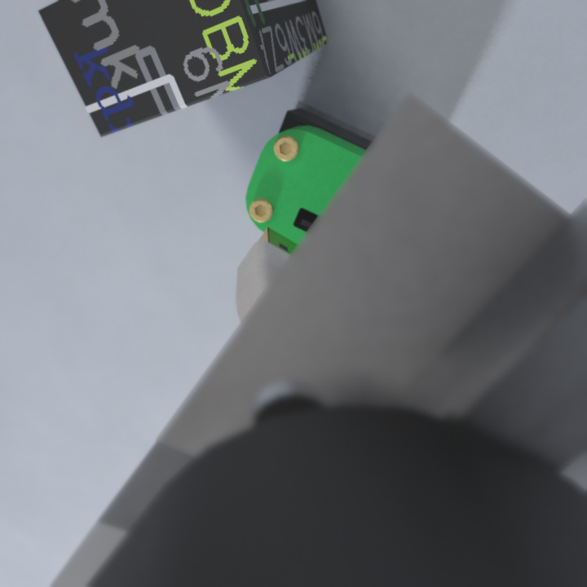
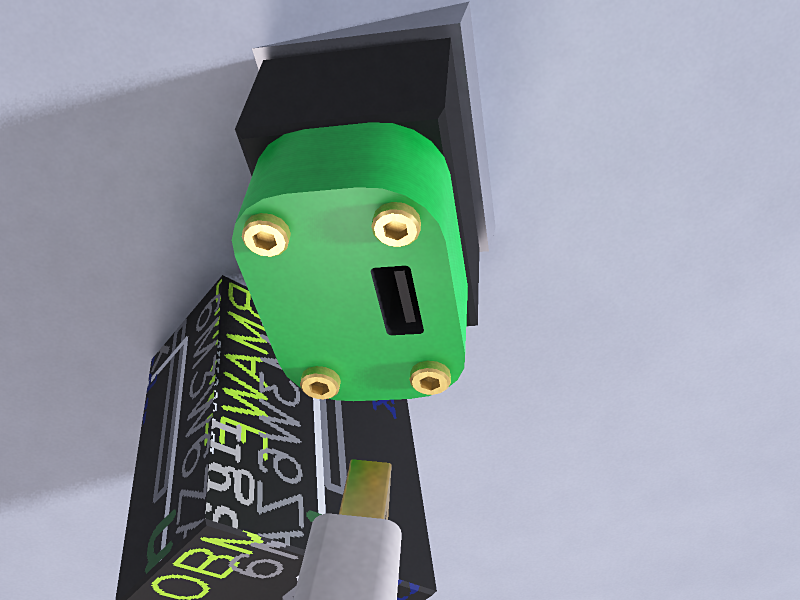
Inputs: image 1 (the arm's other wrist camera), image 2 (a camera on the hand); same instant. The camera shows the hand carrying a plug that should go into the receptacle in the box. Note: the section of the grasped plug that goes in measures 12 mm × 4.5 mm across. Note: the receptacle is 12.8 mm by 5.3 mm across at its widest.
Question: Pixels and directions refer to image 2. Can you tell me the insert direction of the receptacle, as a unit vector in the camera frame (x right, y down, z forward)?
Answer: [0.08, -0.70, 0.71]
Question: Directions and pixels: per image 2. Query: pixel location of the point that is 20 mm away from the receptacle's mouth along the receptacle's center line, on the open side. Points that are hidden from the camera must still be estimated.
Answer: (383, 422)
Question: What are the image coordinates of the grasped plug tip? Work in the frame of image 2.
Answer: (369, 502)
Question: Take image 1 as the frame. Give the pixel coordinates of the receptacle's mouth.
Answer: (319, 227)
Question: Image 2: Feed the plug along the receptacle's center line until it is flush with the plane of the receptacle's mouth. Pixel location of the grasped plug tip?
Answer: (392, 317)
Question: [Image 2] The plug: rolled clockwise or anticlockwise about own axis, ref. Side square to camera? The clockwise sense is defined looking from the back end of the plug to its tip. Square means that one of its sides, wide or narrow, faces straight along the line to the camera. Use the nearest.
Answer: anticlockwise
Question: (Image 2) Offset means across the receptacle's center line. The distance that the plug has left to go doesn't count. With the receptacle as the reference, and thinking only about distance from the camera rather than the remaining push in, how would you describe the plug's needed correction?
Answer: Closer to the camera
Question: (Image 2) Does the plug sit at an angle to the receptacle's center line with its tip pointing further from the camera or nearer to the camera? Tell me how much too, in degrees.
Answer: further, 17°
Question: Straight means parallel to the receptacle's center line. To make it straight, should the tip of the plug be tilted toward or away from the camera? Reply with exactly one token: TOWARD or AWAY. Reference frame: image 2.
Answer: TOWARD
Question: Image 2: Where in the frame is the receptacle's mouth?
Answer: (398, 302)
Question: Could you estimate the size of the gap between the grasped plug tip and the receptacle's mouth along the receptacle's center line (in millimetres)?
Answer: 29 mm
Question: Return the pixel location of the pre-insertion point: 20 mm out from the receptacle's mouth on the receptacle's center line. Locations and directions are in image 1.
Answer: (305, 249)
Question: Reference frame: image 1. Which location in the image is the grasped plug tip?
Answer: (287, 250)
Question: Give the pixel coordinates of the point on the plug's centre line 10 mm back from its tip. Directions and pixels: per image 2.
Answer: (357, 569)
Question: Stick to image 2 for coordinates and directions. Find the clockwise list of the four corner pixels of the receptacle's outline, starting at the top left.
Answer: (369, 268), (409, 265), (424, 333), (387, 335)
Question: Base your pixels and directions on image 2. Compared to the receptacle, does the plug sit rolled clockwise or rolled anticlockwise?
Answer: clockwise
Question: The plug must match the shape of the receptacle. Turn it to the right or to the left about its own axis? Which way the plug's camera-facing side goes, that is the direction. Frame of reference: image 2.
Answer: left
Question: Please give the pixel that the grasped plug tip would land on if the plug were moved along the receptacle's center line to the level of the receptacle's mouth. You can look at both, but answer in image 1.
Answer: (311, 217)
